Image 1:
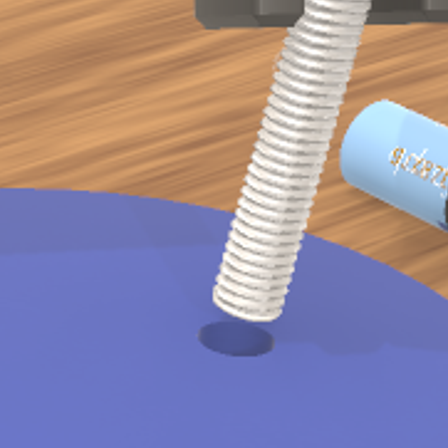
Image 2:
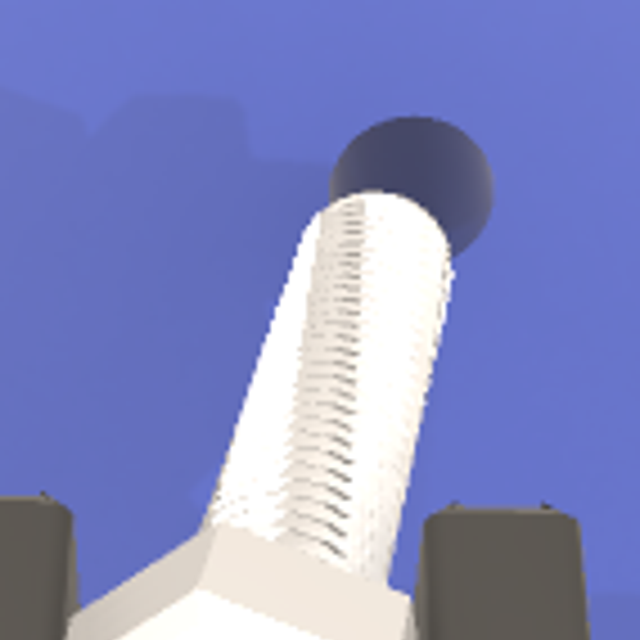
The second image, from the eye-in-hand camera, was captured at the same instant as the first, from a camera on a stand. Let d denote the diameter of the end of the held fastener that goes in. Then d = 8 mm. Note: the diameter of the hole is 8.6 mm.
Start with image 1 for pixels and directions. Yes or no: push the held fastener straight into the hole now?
No. Swing the held fastener's tail end 8.2° left and 2.4° to the near side, pivoting on its leading end. Move the held fastener 1 mm left and 3 mm to the near side. Then guide it straight in.

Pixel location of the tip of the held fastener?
(245, 306)

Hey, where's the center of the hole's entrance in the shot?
(236, 339)

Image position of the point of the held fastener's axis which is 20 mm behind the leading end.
(293, 141)

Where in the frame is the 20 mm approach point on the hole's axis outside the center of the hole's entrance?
(256, 171)

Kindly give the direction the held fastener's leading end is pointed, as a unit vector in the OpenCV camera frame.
[-0.21, 0.89, 0.40]

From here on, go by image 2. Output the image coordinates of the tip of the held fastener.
(377, 260)

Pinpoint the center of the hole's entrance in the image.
(411, 194)

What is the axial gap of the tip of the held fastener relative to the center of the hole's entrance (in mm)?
3 mm

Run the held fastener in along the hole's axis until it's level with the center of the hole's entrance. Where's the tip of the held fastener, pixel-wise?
(375, 239)

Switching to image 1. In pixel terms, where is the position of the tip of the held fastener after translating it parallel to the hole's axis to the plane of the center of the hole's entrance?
(243, 327)

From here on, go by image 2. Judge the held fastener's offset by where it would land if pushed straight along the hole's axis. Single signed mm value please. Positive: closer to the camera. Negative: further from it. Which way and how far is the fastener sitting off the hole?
-2

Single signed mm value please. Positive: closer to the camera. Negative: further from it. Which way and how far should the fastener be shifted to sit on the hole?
2
